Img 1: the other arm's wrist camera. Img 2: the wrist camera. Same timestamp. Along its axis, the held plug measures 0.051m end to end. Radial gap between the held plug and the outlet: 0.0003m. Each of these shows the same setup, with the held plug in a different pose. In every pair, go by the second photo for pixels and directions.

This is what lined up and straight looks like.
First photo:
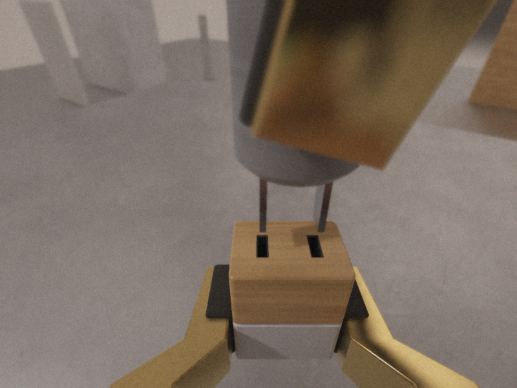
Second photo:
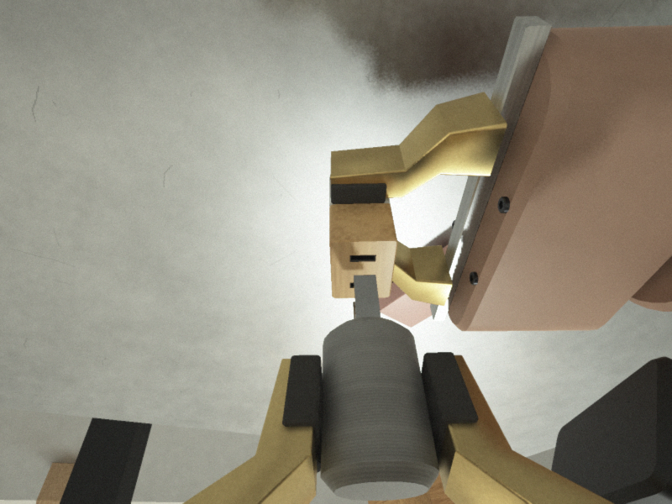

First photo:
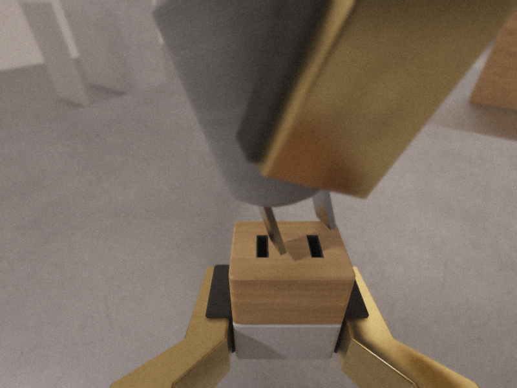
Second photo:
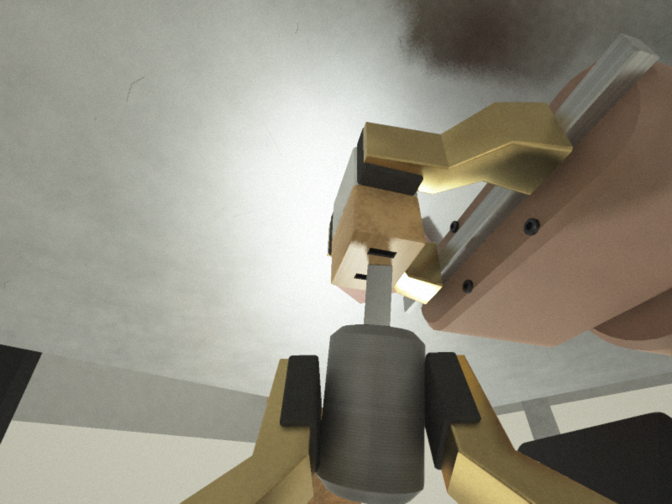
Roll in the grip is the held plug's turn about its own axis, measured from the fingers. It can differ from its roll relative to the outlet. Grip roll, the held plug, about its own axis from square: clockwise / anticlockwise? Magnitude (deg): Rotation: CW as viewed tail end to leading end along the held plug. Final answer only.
6.6° anticlockwise
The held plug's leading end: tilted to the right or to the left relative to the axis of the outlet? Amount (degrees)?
6.4° right
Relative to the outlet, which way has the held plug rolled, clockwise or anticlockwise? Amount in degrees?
20.6° anticlockwise
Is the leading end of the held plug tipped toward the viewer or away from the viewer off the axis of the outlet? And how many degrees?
15.5° toward
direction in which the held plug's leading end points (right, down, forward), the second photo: [0.10, -0.93, 0.35]
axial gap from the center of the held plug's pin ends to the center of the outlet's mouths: 4.1 mm

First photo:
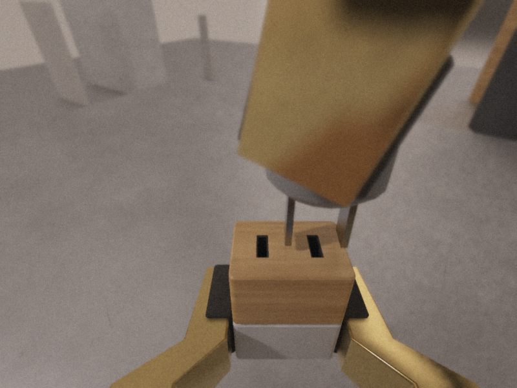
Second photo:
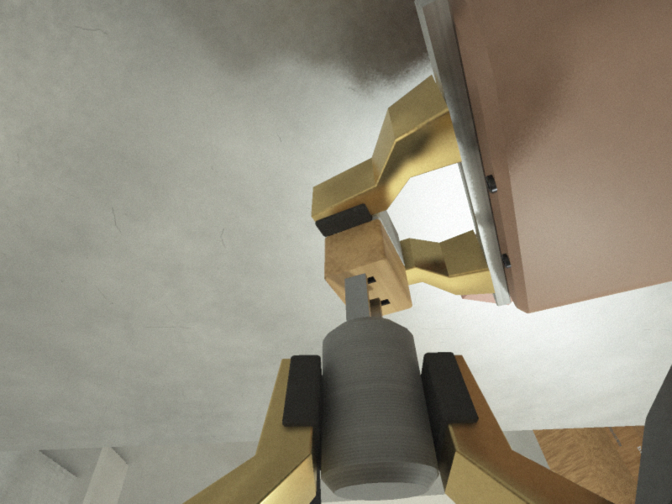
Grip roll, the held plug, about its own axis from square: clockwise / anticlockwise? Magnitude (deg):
21.7° anticlockwise
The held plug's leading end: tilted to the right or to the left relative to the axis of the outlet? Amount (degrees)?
0.0°
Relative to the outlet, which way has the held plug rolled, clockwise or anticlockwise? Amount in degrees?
2.9° clockwise
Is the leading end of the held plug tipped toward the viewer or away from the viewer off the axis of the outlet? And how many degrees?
0.0°
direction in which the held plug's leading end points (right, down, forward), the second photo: [-0.02, -0.73, 0.69]
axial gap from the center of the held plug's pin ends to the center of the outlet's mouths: 2.1 mm

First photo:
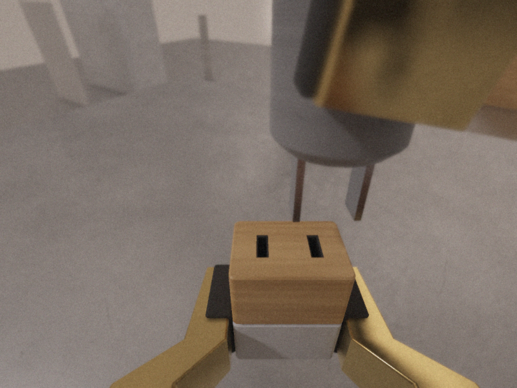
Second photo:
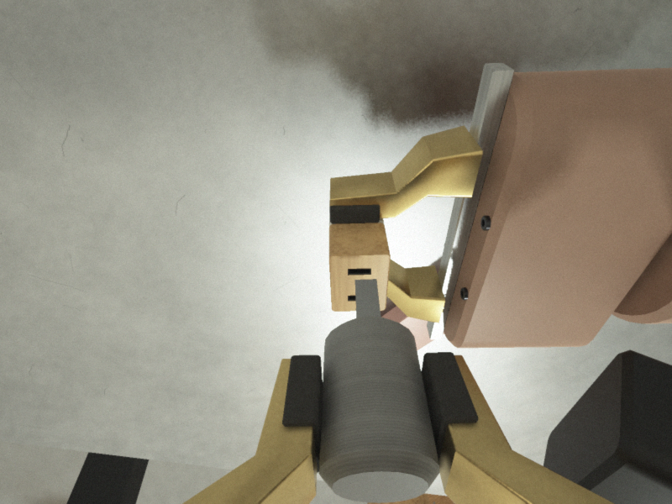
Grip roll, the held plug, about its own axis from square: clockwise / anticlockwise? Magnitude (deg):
2.1° anticlockwise
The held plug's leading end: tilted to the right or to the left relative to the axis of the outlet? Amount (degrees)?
1.1° right
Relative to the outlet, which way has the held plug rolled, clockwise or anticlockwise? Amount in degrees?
1.7° anticlockwise
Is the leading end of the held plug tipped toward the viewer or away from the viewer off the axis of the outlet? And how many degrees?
0.1° toward
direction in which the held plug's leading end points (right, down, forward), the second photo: [0.01, -0.65, 0.76]
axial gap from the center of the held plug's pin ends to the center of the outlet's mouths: 10.7 mm
